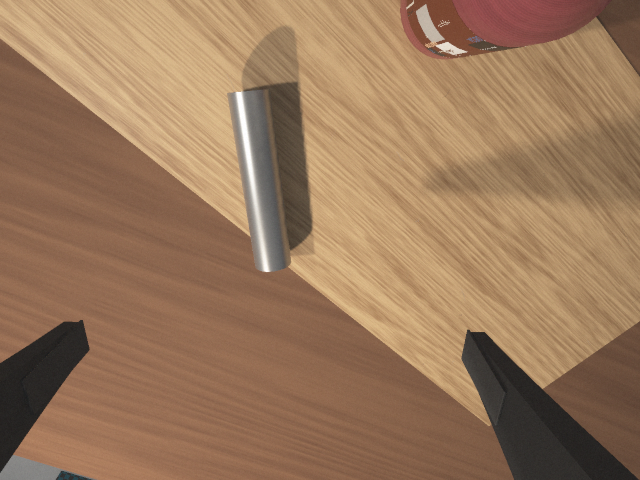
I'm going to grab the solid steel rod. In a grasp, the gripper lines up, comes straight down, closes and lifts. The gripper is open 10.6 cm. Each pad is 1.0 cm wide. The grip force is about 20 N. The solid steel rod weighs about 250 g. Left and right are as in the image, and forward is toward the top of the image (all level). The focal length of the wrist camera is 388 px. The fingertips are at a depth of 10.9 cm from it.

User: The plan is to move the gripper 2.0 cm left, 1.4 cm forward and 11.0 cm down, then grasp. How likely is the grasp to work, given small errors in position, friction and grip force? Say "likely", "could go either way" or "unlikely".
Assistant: could go either way

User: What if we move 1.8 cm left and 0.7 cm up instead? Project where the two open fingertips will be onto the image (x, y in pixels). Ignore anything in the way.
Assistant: [5, 350] and [407, 359]

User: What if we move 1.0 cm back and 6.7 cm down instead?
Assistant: [174, 264] and [409, 270]
